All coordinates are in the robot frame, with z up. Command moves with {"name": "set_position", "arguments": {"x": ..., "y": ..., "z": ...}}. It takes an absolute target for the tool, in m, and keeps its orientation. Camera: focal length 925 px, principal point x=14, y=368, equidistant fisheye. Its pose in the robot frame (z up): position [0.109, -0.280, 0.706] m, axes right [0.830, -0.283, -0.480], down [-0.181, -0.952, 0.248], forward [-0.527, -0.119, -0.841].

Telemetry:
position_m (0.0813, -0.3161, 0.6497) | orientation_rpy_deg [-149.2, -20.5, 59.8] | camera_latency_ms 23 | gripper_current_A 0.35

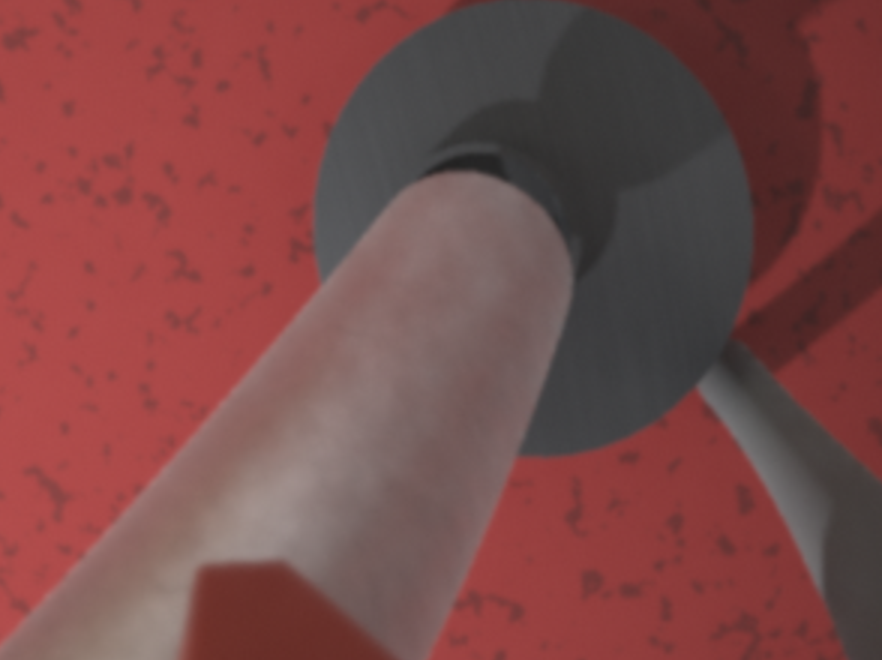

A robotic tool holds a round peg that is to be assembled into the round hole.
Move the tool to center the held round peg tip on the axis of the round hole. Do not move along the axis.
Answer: {"name": "set_position", "arguments": {"x": 0.0823, "y": -0.3164, "z": 0.6497}}

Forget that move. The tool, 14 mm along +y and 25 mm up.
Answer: {"name": "set_position", "arguments": {"x": 0.0813, "y": -0.3021, "z": 0.6747}}
